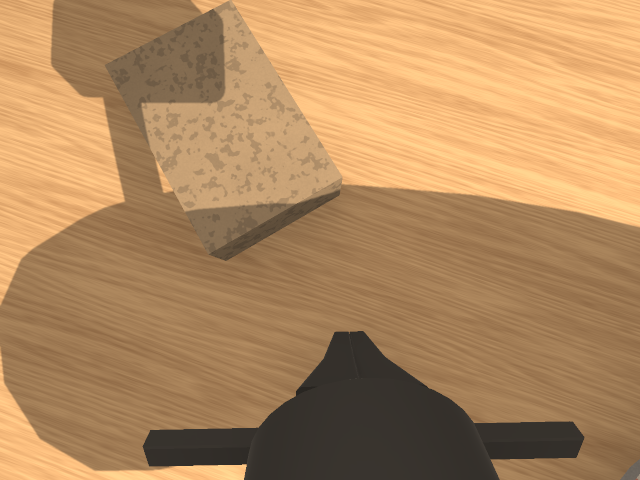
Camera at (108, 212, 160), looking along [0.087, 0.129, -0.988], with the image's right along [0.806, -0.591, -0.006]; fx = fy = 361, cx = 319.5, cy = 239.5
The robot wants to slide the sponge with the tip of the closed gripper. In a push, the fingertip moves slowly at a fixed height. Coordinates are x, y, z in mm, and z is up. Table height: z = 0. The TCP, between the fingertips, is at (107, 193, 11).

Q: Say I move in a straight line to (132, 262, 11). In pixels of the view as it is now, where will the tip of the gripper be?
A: (299, 170)

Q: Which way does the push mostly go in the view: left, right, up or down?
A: up

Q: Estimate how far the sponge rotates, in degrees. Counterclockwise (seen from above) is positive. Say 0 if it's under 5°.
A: 10

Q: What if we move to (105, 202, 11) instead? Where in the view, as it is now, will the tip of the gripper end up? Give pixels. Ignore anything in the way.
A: (330, 322)

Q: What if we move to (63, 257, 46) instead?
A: (122, 268)

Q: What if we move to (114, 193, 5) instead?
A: (361, 326)
